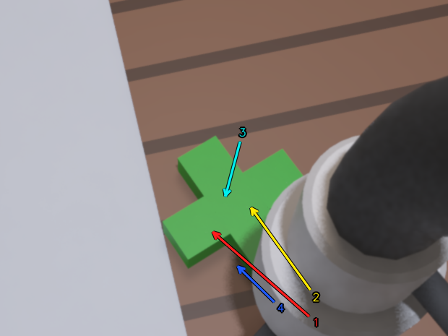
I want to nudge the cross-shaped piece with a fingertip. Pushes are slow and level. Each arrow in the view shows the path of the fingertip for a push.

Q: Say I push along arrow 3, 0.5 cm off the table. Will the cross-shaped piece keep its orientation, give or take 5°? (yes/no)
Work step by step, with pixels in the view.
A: The push goes from [239, 142] to [225, 195].
In the view, it goes mostly down.
The center of mass is at [235, 208].
The push's line passes left of the center of mass.
Pushing down, left of the center of mass, turns it counterclockwise.
Answer: no
